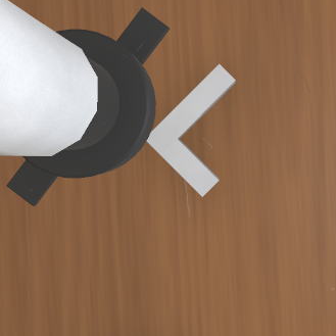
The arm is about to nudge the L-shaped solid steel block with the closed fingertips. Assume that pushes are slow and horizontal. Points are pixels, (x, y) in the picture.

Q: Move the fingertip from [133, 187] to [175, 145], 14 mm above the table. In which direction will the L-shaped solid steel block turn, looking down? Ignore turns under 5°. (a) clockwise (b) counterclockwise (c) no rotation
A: c
